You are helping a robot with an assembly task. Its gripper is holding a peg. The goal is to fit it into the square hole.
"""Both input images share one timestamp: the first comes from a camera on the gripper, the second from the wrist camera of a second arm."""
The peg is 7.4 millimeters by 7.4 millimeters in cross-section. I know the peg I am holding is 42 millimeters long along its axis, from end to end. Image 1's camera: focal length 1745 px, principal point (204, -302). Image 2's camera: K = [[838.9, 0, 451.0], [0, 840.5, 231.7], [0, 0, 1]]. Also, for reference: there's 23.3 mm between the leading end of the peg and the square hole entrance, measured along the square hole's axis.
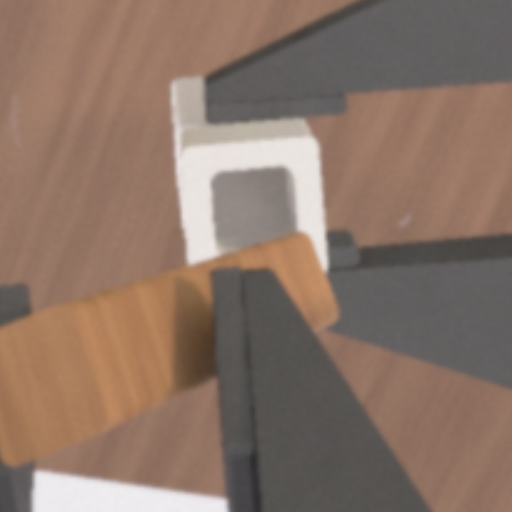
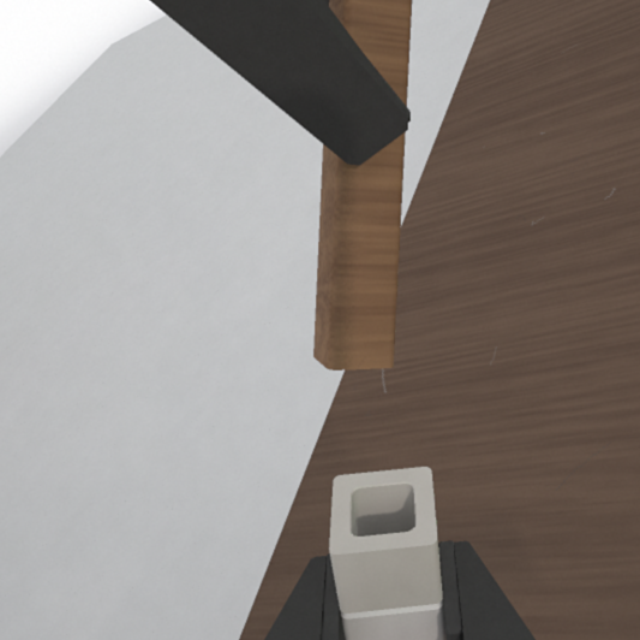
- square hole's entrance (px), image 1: (254, 211)
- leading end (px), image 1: (284, 289)
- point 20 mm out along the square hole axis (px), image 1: (271, 266)
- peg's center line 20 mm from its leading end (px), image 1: (185, 327)
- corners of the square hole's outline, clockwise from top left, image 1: (209, 172), (293, 165), (299, 251), (215, 258)
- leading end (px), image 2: (352, 361)
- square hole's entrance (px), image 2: (382, 508)
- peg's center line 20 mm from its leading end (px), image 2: (361, 178)
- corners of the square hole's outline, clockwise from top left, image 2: (352, 488), (413, 481), (415, 529), (350, 536)
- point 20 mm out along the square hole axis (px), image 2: (365, 380)
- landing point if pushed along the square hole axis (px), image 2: (374, 513)
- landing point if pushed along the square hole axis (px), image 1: (262, 223)

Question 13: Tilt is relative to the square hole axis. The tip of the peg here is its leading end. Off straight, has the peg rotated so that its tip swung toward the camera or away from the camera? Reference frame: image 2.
Toward the camera

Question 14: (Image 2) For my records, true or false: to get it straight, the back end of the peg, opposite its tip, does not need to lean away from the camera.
True

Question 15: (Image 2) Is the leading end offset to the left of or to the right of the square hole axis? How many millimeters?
1 mm left

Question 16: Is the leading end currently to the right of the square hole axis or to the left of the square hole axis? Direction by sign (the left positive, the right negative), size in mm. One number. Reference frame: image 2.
1

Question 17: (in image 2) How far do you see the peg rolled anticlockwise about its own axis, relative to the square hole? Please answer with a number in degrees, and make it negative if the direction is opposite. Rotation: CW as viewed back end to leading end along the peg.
19

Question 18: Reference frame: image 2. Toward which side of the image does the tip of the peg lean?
Left

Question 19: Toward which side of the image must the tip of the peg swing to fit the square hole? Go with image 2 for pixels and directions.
Right

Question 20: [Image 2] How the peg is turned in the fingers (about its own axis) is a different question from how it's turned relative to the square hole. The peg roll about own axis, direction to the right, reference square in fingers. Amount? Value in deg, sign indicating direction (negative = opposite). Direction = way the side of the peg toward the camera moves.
17

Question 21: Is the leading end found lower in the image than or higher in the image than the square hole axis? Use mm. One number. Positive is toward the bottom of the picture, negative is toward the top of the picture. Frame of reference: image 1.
1

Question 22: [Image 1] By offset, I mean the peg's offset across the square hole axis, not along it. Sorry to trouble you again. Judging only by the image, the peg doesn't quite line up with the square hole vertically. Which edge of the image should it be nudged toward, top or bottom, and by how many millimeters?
Top, 1 mm
